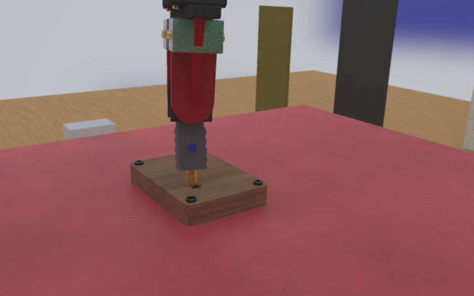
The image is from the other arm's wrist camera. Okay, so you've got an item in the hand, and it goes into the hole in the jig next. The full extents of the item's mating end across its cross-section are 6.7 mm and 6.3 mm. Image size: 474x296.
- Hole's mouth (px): (195, 186)
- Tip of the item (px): (191, 185)
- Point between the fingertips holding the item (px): (189, 119)
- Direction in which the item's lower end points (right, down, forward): [0.02, 0.99, 0.14]
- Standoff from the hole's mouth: 1.3 mm
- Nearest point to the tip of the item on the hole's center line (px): (195, 184)

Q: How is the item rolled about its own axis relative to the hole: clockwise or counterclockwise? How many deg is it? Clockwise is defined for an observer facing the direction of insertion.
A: Can't tell exactly from this view: probably between 34° clockwise and 8° counterclockwise. I'd look again from closer, or from another side.

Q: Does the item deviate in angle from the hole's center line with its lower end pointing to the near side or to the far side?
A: Near side

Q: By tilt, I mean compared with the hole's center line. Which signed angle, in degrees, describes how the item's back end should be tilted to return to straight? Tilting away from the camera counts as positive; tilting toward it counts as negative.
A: -10°

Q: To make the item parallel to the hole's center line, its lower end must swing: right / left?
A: Left

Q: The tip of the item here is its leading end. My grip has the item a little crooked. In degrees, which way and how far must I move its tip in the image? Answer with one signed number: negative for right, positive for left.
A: 2°
